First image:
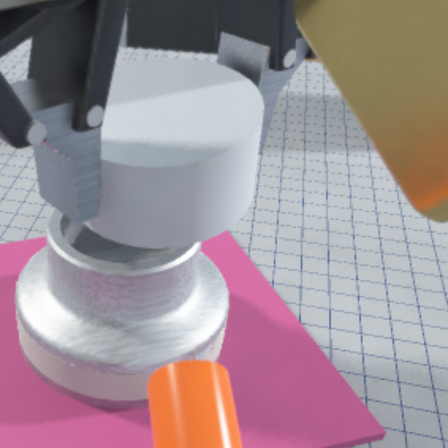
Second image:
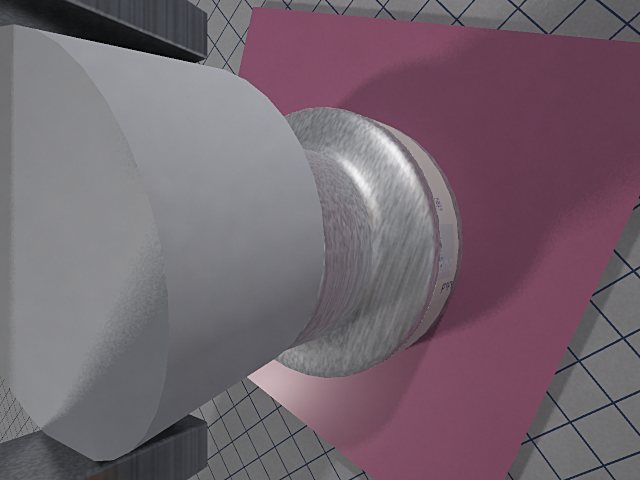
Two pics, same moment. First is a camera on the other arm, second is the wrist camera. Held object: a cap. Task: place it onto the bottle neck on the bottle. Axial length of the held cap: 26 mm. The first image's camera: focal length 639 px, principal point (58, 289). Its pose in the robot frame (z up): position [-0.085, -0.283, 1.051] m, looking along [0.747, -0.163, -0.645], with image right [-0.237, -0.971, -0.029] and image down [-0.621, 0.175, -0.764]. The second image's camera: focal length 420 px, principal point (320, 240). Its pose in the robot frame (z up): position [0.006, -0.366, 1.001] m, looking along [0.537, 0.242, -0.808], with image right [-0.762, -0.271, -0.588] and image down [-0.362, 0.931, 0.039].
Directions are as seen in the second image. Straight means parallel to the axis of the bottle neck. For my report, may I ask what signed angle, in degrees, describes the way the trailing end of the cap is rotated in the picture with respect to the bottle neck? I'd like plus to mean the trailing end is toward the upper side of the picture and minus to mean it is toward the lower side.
-8°
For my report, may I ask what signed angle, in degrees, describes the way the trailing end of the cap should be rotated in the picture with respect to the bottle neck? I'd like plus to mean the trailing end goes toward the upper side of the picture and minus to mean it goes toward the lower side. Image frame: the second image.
+8°
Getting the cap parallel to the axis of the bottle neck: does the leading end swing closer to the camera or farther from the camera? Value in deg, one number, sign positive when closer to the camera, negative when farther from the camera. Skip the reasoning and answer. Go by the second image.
+2
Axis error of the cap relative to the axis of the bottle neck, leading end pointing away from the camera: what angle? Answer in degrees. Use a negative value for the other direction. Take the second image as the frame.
+2
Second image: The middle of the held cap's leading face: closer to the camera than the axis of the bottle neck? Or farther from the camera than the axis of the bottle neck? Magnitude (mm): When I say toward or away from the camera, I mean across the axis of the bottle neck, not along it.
closer, 9.2 mm
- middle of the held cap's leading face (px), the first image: (159, 187)
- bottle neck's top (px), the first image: (123, 224)
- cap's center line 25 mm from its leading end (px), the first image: (159, 108)
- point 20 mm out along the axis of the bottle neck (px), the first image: (126, 165)
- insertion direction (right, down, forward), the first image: [0.03, 0.76, 0.64]
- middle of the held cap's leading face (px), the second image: (198, 226)
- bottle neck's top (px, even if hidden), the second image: (231, 249)
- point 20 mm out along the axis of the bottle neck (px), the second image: (144, 255)
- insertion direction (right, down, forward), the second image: [0.59, -0.04, 0.81]
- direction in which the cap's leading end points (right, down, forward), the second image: [0.55, -0.18, 0.82]
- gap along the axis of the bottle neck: 15.5 mm
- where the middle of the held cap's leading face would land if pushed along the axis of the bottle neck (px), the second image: (262, 225)
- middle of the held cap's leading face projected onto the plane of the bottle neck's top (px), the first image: (155, 232)
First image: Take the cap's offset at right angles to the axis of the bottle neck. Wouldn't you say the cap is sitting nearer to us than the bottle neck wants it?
Yes
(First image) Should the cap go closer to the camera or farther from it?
Farther
